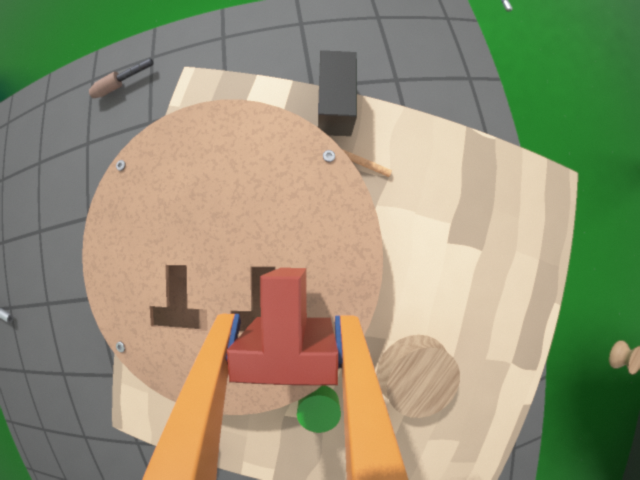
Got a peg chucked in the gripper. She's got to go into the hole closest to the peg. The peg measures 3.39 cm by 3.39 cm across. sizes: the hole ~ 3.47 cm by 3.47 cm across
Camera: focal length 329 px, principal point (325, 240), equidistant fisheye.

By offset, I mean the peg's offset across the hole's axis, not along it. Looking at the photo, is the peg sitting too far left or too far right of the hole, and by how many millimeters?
Too far right, 17 mm

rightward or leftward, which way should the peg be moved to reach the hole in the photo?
leftward
